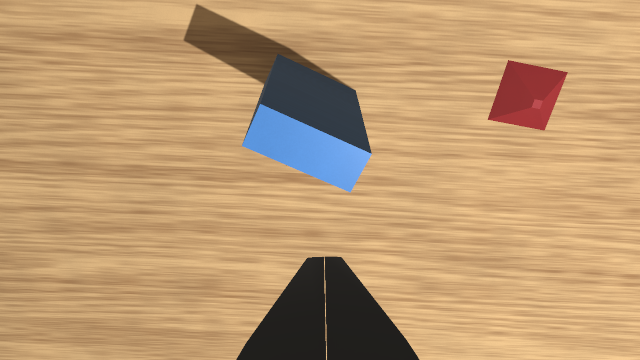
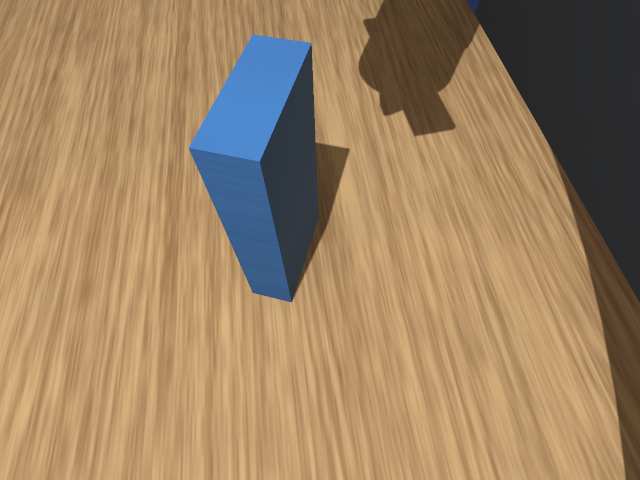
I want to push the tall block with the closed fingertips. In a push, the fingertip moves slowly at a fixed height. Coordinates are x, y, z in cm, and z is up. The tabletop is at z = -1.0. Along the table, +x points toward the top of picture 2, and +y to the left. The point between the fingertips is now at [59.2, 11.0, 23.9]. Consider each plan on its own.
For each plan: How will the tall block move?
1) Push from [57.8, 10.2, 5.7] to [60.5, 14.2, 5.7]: It starts to tip over.
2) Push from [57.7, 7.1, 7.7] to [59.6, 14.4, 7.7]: It starts to tip over.
